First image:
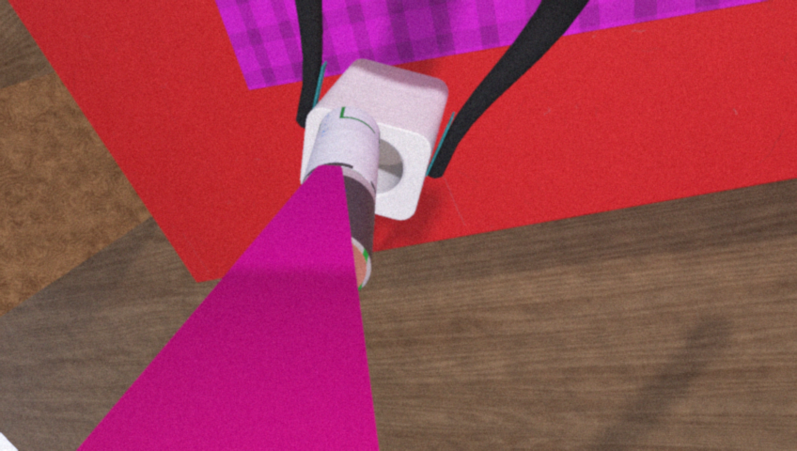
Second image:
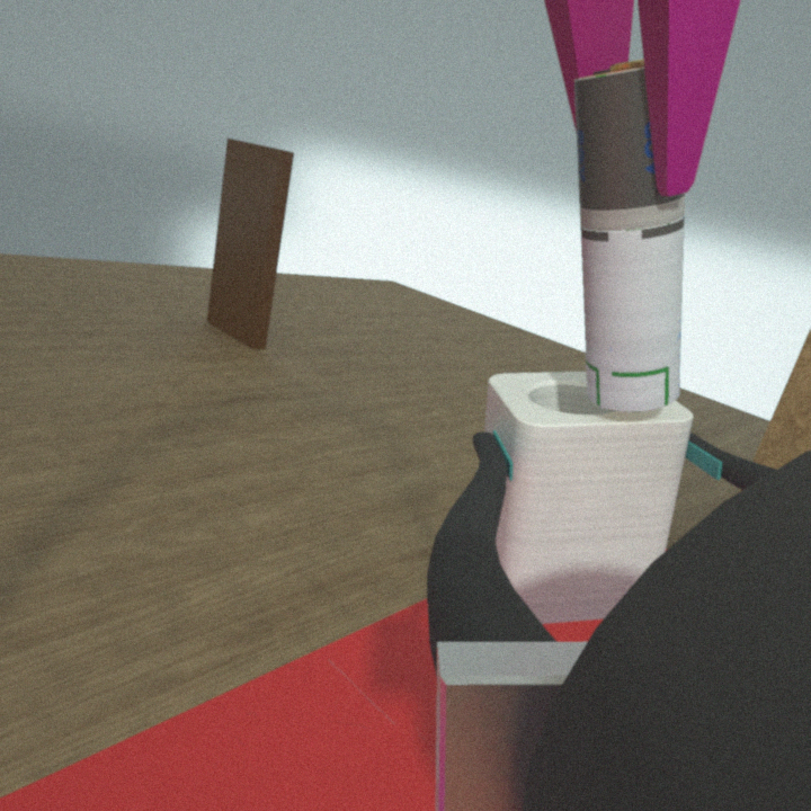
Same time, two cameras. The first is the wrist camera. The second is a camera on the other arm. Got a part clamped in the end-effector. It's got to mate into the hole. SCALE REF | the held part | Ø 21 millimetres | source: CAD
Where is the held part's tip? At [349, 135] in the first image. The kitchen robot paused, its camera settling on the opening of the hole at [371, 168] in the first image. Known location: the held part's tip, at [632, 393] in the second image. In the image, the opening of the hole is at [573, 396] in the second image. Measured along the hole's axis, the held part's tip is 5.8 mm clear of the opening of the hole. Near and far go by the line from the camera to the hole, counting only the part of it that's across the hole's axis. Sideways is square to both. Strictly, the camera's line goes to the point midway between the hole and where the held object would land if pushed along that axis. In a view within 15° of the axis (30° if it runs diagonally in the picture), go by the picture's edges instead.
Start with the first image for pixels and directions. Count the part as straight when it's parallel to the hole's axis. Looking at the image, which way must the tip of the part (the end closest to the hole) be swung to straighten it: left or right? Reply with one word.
right
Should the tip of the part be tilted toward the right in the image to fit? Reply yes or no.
yes
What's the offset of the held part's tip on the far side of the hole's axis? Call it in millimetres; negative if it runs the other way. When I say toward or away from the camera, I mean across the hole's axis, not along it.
-10
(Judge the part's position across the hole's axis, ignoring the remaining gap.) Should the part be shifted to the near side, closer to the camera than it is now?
No
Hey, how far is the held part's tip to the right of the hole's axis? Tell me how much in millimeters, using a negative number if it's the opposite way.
-12
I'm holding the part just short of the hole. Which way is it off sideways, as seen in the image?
Left.
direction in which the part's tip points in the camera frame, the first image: [0.00, -0.57, 0.82]
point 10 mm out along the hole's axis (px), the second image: [578, 359]
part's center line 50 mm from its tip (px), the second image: [630, 176]
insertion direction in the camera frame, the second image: [-0.02, 0.93, 0.38]
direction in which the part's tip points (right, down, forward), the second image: [0.16, 0.90, 0.42]
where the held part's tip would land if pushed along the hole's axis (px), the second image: [628, 415]
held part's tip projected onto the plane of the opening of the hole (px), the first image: [353, 128]
